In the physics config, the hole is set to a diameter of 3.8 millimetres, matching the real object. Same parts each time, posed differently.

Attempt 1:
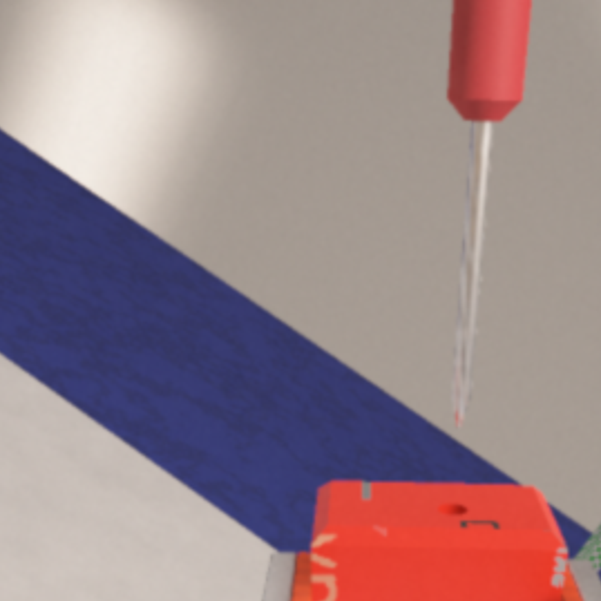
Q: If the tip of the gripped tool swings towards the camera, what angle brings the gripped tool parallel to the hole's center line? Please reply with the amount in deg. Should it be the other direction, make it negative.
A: 0.0

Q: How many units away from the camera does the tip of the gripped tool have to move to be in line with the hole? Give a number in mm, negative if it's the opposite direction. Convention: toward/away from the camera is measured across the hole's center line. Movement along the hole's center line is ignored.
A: 0

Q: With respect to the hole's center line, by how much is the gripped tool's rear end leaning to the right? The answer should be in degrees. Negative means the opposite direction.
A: 0.0

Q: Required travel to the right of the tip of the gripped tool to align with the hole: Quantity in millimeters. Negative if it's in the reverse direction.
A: 0

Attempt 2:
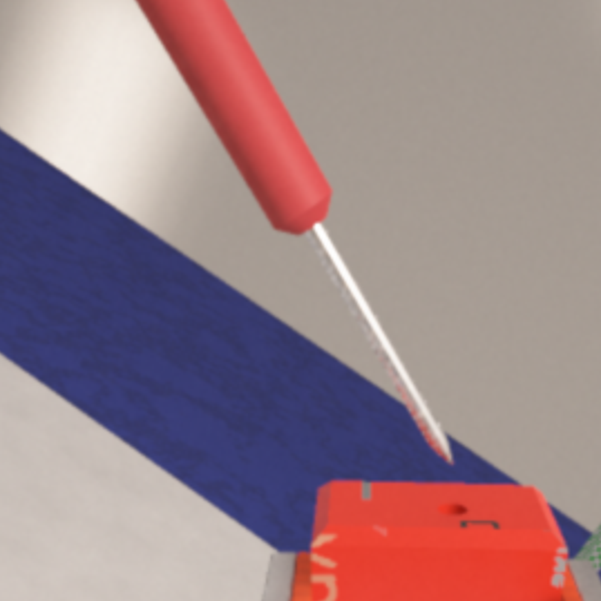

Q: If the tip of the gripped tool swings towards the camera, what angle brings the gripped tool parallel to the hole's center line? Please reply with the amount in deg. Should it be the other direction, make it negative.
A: 4.5

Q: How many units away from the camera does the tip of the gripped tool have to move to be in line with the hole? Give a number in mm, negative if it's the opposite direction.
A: -3

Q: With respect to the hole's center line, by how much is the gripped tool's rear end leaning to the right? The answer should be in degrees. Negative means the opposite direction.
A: -32.2

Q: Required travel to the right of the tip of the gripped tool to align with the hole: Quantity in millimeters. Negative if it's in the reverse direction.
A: 1

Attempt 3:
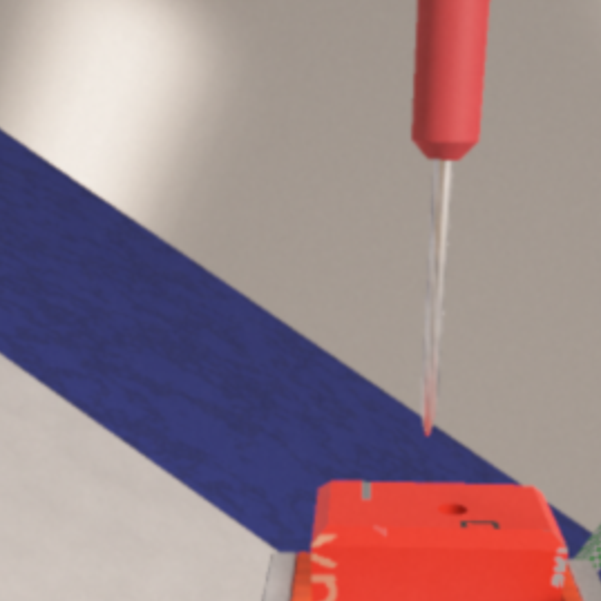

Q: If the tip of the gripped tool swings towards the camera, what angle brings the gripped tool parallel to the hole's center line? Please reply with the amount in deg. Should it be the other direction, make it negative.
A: 0.0

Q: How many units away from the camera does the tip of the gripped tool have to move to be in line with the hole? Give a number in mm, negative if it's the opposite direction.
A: -9

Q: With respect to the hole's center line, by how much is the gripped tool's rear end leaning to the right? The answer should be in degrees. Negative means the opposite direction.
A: 0.0

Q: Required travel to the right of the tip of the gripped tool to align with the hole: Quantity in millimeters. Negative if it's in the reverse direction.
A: 4

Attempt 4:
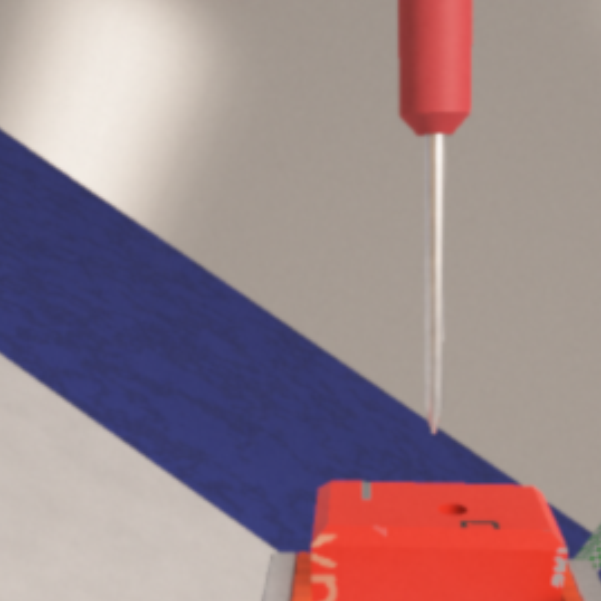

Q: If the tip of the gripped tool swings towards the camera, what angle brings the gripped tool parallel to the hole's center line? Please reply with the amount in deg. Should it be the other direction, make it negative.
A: -4.5

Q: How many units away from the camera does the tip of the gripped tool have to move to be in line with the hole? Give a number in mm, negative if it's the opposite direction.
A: -1

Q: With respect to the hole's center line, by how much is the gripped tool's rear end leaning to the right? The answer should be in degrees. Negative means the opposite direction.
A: -3.5

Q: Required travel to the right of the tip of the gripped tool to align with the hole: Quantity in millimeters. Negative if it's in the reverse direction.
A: 3

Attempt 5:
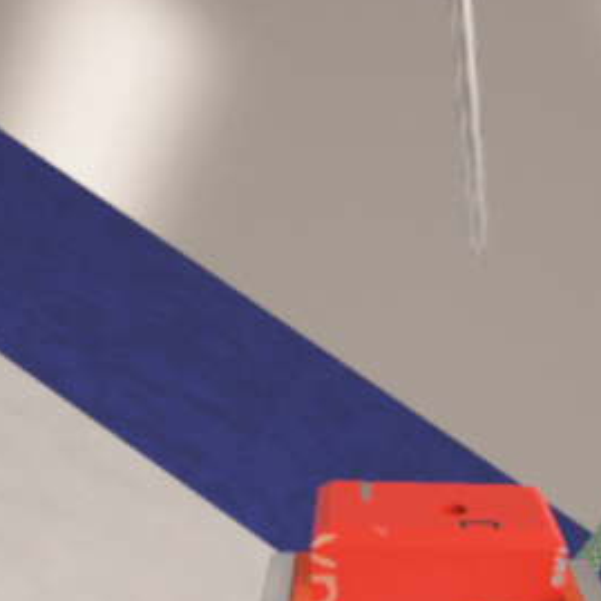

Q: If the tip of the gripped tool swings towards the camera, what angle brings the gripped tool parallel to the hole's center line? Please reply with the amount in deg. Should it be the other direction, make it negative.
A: 8.3

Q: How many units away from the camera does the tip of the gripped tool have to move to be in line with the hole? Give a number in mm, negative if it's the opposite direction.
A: 0

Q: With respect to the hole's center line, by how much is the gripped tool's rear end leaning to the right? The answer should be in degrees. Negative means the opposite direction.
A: -9.2

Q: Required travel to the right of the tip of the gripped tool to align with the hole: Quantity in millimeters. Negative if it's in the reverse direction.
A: -1

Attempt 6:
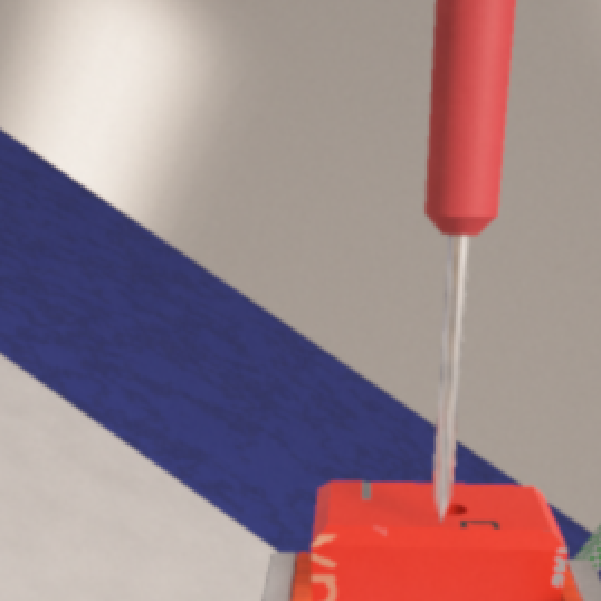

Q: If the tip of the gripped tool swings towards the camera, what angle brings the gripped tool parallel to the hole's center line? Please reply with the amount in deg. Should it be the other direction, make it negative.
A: -2.9

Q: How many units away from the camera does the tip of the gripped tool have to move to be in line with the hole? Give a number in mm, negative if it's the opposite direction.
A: 5

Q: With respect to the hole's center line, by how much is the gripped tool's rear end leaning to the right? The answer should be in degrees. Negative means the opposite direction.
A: -0.2

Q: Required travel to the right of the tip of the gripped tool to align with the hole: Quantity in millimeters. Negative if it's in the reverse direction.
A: 1

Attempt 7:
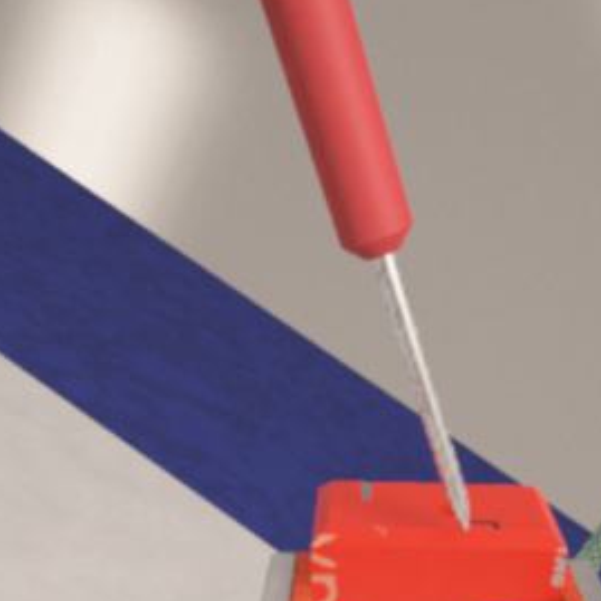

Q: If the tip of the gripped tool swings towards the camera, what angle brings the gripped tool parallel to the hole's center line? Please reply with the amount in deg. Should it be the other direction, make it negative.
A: 2.7

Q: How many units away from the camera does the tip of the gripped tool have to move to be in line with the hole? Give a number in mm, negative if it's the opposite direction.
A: 8

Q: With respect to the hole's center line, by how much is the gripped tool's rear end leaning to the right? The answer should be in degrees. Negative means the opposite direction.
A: -19.8

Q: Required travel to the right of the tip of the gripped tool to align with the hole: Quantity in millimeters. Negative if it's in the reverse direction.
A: -2

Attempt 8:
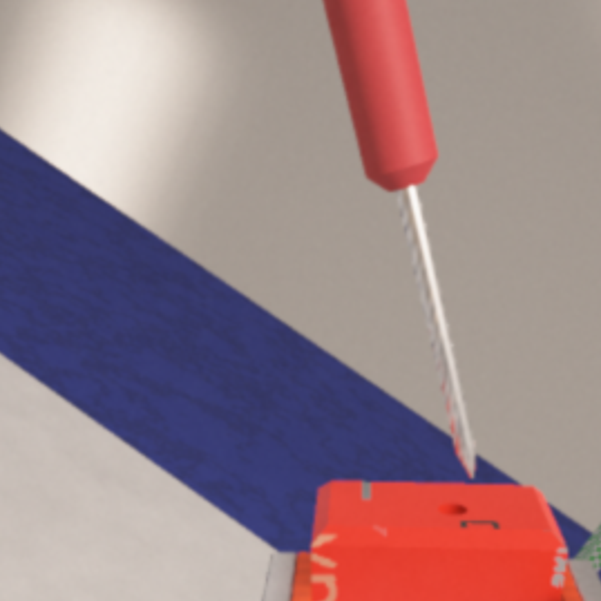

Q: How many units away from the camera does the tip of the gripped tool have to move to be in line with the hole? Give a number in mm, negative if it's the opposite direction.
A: 4

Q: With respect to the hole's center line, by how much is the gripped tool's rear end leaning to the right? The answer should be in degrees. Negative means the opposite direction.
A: -16.6

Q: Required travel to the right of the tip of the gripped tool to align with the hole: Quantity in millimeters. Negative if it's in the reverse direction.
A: -2
